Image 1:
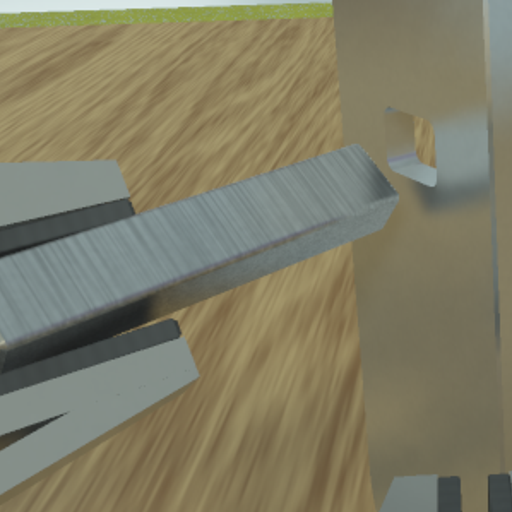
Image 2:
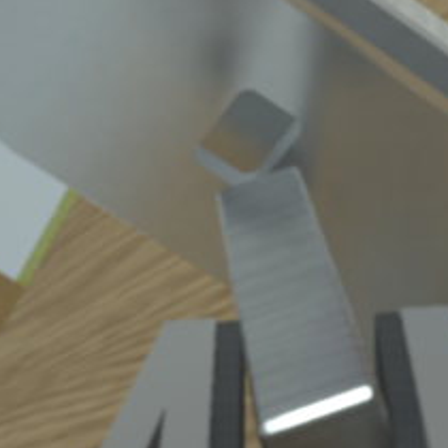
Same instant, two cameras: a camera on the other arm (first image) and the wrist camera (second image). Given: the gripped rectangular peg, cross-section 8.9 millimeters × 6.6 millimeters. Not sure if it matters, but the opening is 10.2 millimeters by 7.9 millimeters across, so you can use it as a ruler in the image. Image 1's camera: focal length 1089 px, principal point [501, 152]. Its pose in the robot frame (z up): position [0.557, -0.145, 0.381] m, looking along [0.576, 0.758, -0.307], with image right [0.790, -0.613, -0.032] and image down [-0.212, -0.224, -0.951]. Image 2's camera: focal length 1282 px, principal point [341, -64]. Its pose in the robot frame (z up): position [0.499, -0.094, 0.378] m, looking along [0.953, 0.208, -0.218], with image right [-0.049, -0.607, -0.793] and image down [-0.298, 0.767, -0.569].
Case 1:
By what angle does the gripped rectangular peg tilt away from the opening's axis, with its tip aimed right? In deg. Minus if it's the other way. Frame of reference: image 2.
-5.3
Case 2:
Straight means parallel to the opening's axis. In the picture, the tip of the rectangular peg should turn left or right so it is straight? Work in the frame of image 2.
right
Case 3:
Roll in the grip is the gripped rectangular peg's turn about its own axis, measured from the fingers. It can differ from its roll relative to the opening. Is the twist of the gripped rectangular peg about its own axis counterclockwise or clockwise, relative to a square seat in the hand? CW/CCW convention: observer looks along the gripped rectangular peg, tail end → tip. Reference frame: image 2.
Counterclockwise
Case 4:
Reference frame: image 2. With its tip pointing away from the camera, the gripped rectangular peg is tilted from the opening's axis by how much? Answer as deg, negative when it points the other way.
7.1
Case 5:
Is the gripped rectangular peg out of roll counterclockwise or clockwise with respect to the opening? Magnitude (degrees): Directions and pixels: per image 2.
37.3 degrees clockwise
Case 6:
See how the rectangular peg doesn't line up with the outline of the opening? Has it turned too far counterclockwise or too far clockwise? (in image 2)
clockwise
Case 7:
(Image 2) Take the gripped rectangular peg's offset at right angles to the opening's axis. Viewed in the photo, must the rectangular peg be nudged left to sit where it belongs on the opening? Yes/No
Yes
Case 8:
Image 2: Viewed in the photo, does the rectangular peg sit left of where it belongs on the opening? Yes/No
No
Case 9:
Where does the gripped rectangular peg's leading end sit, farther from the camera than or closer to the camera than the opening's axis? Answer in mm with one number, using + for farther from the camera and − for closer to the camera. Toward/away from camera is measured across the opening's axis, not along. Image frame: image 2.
6
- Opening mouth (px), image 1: [409, 146]
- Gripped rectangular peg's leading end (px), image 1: [371, 185]
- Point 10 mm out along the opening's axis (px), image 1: [334, 165]
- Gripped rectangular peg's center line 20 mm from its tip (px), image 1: [226, 237]
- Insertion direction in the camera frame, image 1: [0.78, -0.22, 0.59]
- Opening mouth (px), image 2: [247, 141]
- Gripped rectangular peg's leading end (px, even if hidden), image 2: [264, 205]
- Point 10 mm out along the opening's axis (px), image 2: [246, 185]
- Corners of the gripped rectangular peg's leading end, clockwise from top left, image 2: [219, 193], [294, 168], [309, 218], [235, 243]
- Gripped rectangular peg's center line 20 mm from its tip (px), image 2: [287, 288]
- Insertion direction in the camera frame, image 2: [-0.06, -0.28, 0.96]
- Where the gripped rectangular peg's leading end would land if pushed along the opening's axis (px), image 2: [264, 190]
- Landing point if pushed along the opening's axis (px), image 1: [395, 179]
